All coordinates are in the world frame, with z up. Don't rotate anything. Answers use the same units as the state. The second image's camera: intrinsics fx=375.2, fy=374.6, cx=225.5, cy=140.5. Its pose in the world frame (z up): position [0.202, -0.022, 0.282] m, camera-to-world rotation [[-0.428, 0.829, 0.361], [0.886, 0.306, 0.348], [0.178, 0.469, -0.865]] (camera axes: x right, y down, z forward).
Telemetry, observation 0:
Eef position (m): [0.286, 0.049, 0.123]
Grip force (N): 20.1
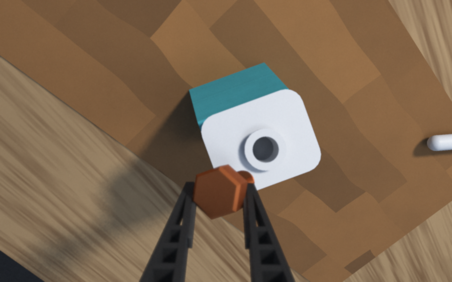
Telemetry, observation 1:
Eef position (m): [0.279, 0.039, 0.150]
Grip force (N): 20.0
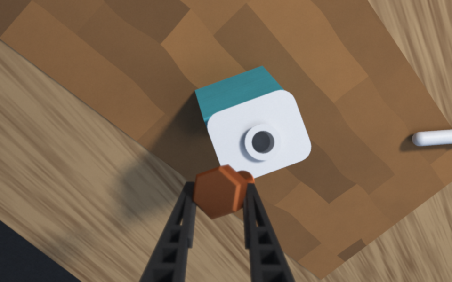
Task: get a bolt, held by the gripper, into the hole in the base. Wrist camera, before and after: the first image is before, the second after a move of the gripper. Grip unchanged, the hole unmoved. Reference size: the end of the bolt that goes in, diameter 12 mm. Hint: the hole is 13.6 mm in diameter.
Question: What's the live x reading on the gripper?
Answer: 0.279
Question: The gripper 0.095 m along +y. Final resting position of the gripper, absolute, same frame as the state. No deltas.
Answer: [0.279, 0.134, 0.150]
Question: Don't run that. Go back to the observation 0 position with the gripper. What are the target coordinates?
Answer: [0.286, 0.049, 0.123]
